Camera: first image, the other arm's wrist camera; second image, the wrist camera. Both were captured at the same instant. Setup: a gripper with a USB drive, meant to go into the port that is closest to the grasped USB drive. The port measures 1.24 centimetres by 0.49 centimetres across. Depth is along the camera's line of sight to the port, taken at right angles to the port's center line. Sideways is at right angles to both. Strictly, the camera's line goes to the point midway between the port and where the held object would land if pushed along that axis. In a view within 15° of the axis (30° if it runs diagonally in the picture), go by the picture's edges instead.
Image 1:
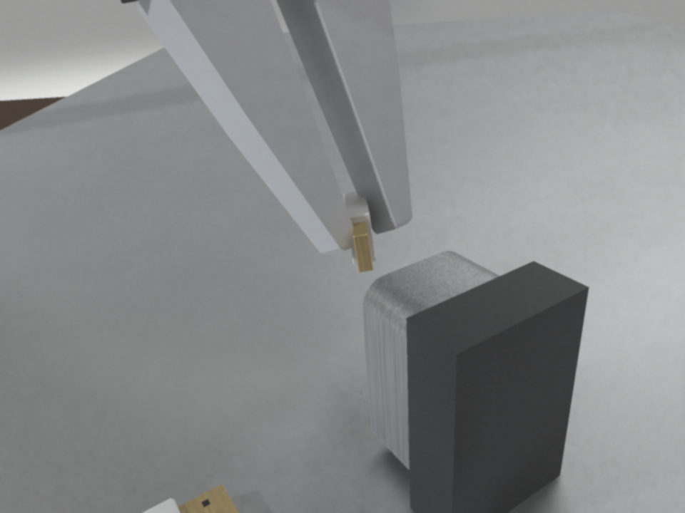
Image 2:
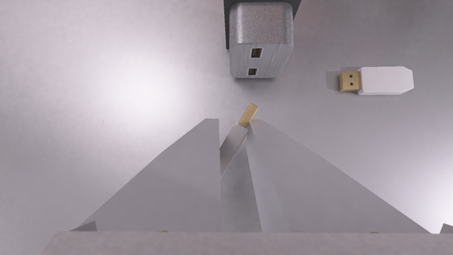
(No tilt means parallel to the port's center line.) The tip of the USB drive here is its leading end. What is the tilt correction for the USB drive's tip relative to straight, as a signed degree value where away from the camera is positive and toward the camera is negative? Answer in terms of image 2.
+5°

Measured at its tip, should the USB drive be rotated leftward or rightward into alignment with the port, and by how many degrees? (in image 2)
Leftward, 31°

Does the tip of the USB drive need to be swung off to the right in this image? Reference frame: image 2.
No.

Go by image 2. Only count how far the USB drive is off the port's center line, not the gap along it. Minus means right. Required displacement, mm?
-1 mm

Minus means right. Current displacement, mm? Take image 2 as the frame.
1 mm

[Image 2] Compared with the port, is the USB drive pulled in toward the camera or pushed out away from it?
Pulled in
